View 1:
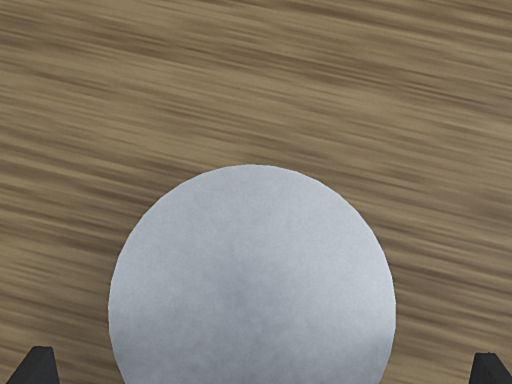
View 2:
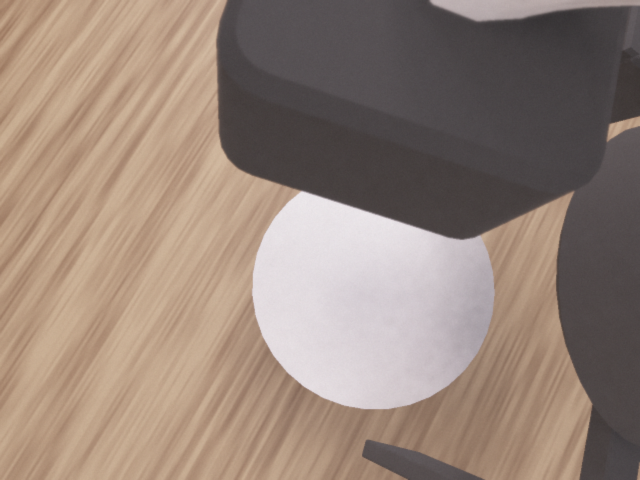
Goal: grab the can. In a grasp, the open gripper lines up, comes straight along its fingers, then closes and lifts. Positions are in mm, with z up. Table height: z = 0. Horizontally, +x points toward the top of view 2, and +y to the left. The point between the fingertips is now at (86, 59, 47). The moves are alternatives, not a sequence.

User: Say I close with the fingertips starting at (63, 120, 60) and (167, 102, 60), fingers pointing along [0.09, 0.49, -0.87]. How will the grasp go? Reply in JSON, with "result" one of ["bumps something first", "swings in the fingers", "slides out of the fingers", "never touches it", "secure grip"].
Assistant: {"result": "never touches it"}

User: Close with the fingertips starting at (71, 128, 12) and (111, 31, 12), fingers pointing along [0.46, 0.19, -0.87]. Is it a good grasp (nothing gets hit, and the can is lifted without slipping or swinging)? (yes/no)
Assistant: yes

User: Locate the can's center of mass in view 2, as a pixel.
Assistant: (369, 290)

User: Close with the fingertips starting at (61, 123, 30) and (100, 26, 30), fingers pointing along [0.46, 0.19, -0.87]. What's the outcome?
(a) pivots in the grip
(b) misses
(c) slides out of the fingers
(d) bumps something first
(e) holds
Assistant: e

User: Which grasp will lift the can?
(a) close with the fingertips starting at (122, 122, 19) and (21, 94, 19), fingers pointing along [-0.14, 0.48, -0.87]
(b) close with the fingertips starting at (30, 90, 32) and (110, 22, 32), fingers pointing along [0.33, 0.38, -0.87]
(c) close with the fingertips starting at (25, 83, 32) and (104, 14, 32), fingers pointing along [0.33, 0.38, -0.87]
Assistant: (a)

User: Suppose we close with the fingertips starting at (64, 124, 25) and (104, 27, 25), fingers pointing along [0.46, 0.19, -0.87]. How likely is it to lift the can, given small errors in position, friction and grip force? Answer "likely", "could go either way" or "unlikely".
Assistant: likely

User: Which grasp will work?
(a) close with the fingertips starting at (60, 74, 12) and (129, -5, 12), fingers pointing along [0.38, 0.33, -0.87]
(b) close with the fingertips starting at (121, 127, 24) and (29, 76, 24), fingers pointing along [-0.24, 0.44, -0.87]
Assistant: (b)

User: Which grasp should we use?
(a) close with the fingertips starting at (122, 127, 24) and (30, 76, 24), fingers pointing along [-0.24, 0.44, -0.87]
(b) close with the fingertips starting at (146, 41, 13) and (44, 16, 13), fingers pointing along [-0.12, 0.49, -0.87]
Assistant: (a)
